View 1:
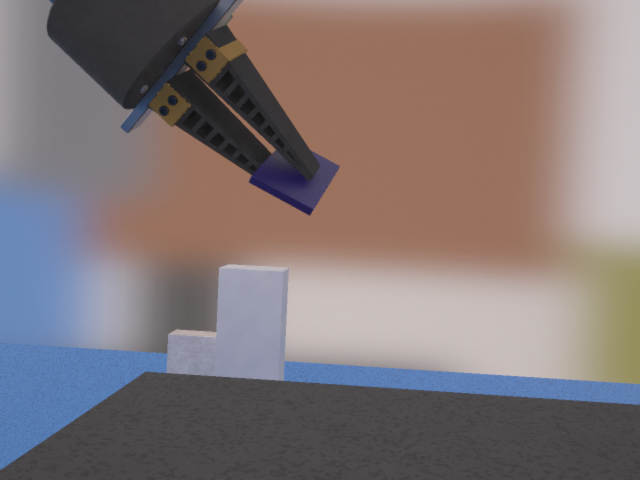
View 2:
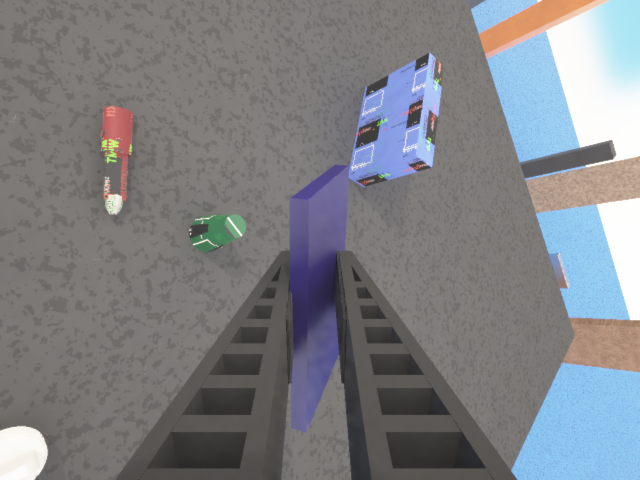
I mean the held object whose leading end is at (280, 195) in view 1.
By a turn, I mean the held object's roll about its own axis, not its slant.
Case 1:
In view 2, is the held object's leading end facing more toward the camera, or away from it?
away
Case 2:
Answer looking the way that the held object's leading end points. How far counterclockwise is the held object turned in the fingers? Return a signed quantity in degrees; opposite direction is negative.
-18.2
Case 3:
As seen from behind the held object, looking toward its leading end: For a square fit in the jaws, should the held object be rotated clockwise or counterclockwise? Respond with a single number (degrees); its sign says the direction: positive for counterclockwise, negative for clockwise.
18.2
